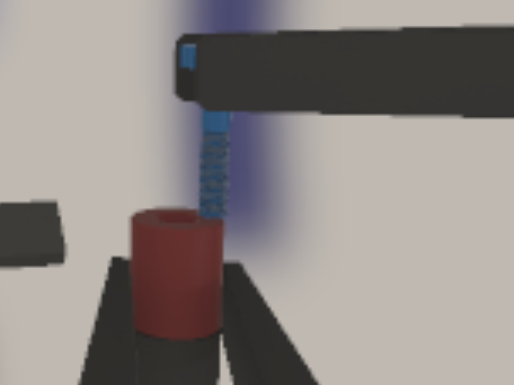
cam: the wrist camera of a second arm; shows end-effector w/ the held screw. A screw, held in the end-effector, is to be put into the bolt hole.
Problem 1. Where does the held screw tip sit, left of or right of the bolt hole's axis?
Right
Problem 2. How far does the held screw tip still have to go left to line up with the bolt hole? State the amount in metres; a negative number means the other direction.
0.0070
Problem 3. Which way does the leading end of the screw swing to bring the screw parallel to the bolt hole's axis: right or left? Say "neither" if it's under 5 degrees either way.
neither
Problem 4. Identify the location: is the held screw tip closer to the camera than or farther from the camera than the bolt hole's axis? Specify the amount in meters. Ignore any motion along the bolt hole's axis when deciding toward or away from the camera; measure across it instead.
Hard to tell from this view: somewhere between 0.0020 m closer and 0.0100 m farther. A closer look or another angle would help.
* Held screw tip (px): (212, 215)
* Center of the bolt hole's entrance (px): (177, 217)
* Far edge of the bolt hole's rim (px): (177, 213)
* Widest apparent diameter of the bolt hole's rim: 36 px
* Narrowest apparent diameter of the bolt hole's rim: 9 px
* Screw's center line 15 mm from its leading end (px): (215, 142)
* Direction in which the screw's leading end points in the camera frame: [0.00, 0.99, 0.17]
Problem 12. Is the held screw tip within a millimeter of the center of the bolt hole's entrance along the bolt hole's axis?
Yes
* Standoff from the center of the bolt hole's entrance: 0.0002 m
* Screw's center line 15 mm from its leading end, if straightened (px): (214, 142)
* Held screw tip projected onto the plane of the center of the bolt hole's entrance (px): (212, 216)
